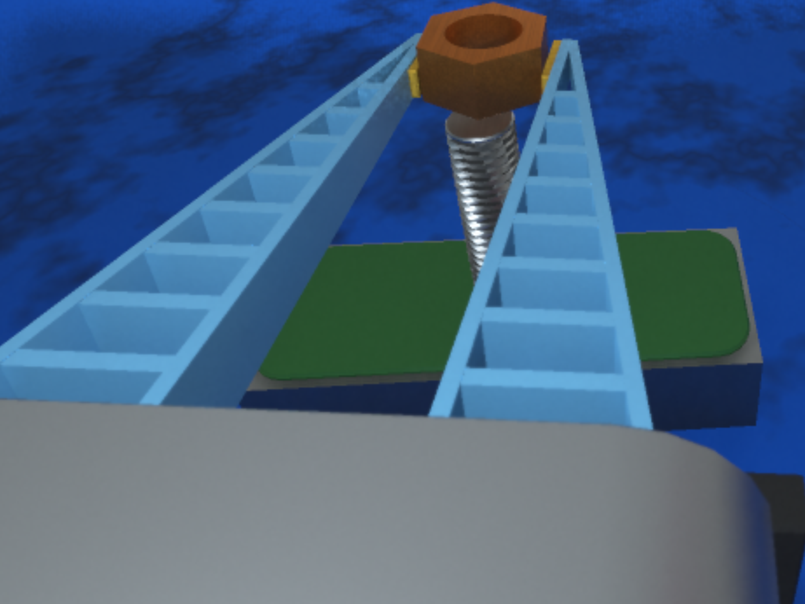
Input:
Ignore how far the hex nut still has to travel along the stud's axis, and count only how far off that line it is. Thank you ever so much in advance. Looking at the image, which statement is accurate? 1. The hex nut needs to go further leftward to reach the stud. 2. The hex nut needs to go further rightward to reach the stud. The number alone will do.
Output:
1

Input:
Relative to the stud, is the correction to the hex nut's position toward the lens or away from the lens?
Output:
Toward the lens

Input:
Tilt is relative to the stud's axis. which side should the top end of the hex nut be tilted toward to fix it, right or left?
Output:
left

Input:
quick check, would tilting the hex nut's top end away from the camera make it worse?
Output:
yes
